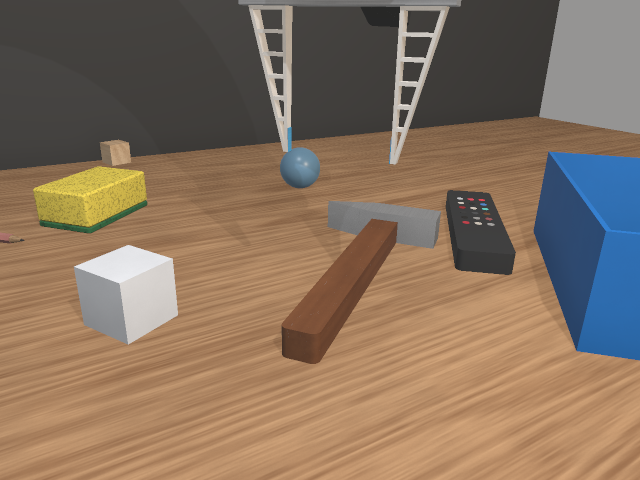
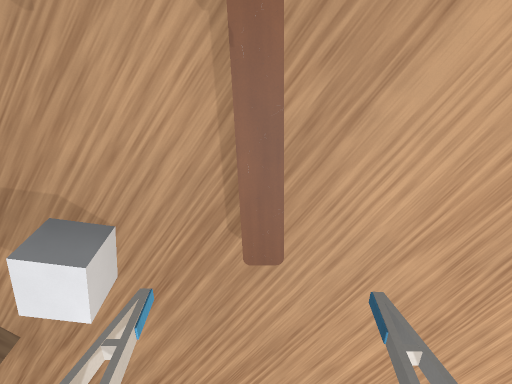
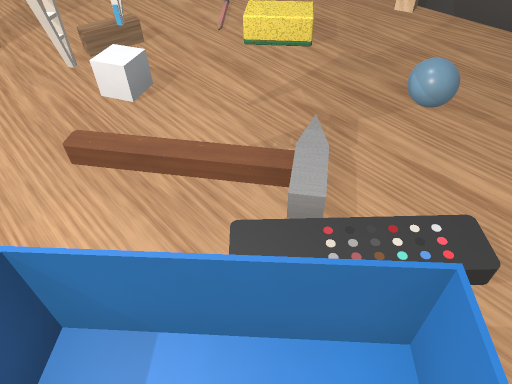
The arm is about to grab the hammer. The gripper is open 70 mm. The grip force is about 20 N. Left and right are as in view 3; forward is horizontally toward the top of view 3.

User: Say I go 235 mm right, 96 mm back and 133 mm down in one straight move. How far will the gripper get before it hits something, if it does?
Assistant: About 191 mm
